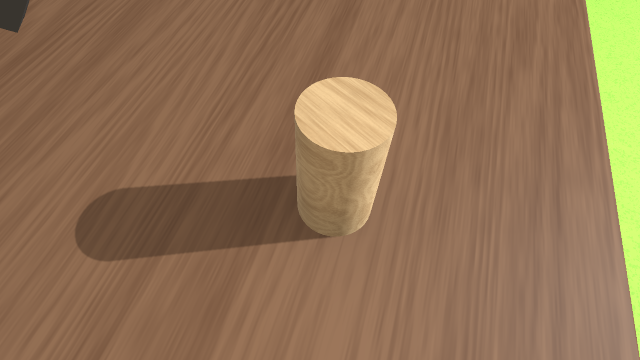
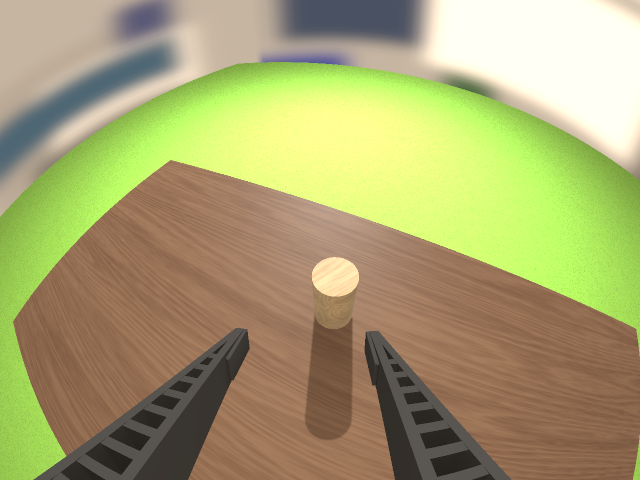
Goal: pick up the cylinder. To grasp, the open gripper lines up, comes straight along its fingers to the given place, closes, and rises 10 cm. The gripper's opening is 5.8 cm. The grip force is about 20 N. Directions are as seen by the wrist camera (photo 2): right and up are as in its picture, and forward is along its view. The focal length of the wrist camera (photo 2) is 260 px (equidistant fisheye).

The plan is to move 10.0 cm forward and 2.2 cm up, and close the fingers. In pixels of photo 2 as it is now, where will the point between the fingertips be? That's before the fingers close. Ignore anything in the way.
(312, 273)

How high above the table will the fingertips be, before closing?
6.9 cm

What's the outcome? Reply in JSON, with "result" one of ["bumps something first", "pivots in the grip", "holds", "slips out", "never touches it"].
{"result": "bumps something first"}

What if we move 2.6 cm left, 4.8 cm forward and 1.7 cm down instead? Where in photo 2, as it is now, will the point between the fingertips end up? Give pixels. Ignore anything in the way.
(272, 337)

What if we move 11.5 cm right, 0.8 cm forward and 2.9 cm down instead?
(489, 363)

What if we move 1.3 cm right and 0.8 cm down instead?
(331, 356)

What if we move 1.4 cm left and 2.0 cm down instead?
(279, 375)
